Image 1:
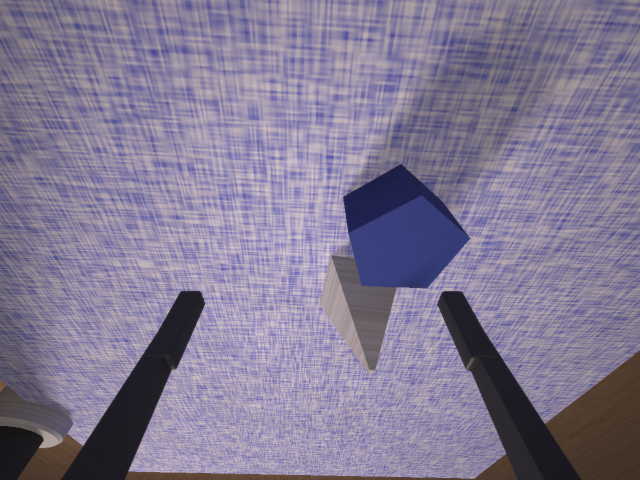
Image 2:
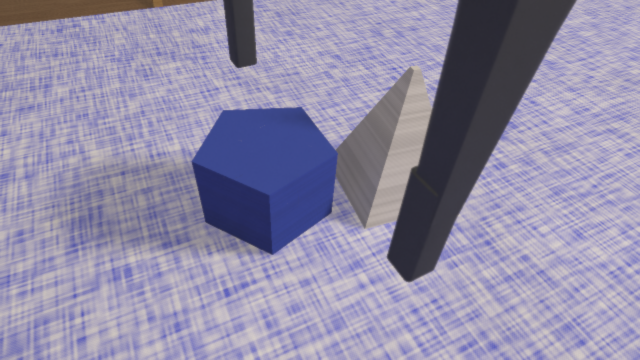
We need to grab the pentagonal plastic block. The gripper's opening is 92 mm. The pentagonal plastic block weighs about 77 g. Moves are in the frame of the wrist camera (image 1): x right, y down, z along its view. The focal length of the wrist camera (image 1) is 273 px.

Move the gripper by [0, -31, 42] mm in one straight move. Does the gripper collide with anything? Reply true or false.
true
